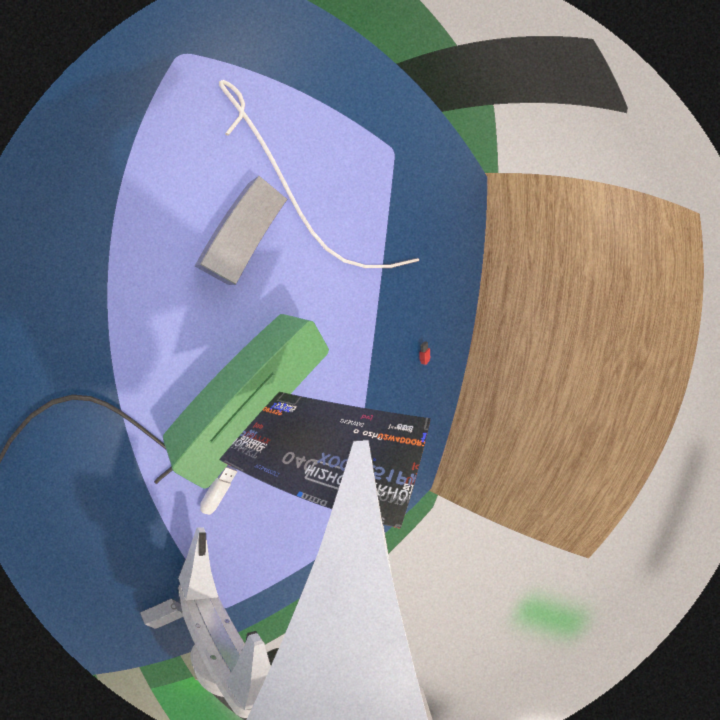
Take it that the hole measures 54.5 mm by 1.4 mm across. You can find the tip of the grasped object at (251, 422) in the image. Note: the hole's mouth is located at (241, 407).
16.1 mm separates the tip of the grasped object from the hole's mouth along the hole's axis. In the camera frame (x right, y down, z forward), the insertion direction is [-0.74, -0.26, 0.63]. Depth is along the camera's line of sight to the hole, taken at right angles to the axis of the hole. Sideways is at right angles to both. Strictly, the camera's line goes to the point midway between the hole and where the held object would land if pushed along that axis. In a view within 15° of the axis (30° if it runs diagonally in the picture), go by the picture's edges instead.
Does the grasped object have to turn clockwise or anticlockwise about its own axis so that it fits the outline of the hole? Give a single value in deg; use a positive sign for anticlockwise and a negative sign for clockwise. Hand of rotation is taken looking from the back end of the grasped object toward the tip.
17
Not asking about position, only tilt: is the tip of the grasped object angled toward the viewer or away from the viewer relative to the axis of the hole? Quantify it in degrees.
7° toward
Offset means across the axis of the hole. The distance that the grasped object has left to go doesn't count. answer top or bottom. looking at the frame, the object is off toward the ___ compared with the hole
bottom
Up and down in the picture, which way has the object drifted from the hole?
Down
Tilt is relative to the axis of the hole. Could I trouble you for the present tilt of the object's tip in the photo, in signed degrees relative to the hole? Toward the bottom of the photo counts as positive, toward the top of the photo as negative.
+20°
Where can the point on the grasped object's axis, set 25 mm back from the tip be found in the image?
(288, 435)
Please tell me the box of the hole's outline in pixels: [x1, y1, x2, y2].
[211, 374, 272, 441]
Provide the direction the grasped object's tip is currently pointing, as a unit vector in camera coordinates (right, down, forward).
[-0.93, -0.10, 0.36]
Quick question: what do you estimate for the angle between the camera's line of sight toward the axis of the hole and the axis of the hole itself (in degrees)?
34
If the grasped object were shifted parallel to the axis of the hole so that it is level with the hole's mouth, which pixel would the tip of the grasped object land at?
(239, 410)
